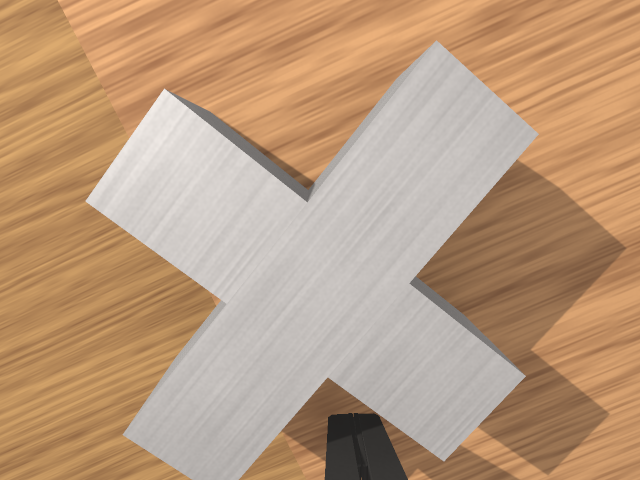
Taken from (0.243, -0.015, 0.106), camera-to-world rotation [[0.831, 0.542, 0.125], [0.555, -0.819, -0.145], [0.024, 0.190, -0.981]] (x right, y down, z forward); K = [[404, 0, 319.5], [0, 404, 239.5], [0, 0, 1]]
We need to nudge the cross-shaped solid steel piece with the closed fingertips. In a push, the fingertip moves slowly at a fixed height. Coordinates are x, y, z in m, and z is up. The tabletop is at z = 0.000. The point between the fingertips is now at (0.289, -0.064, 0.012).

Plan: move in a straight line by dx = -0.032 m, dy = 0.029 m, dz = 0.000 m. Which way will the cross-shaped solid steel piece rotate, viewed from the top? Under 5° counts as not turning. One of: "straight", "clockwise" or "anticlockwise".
straight

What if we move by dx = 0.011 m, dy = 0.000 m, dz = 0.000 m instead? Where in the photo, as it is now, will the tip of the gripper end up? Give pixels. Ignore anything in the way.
(387, 440)

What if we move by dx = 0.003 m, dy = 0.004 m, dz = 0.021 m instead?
(386, 476)

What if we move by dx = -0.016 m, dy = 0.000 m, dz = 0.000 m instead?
(300, 388)

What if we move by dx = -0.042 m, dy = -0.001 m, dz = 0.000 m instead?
(212, 341)

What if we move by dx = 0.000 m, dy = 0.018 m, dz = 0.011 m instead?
(402, 389)
